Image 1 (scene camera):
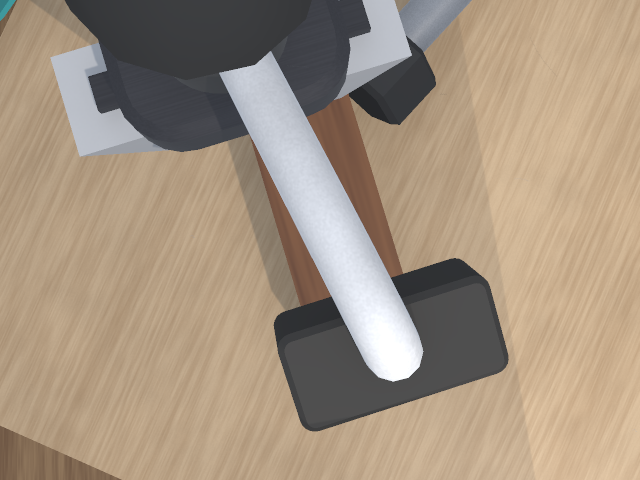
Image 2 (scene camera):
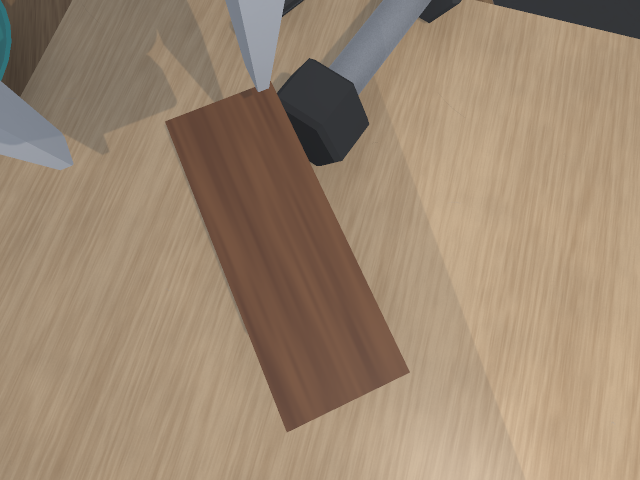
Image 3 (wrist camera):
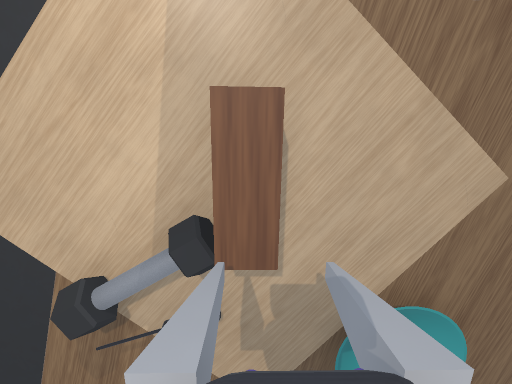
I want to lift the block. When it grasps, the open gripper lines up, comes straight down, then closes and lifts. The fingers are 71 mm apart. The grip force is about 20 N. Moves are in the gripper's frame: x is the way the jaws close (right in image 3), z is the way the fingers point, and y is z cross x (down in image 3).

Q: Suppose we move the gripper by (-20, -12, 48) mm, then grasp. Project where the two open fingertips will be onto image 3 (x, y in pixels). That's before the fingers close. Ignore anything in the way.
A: (206, 227) and (288, 227)

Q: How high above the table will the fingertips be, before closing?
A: 49 mm

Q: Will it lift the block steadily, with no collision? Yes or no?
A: Yes

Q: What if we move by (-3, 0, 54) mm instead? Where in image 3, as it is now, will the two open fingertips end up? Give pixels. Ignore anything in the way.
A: (227, 237) and (306, 237)

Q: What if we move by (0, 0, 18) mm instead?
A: (226, 257) and (319, 257)

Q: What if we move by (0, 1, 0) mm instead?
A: (224, 271) and (325, 271)

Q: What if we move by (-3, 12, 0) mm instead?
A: (220, 285) and (319, 285)

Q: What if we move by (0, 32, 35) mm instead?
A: (229, 280) and (312, 280)

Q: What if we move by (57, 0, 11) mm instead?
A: (302, 261) and (397, 261)

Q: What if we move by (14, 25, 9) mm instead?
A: (245, 293) and (338, 292)
